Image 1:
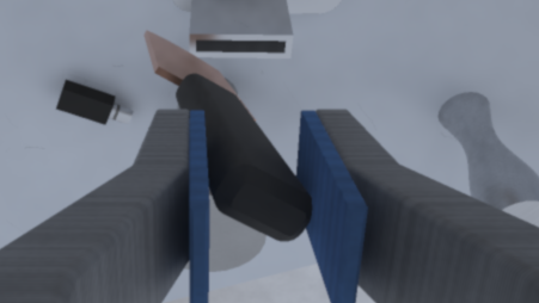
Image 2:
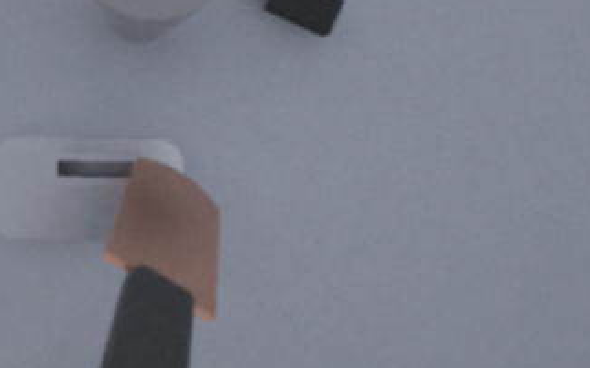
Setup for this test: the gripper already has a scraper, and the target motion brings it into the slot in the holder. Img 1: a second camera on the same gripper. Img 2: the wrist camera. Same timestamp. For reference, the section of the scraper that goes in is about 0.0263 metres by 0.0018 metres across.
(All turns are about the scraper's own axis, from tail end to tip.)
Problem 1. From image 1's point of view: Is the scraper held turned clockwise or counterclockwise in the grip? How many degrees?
31 deg clockwise
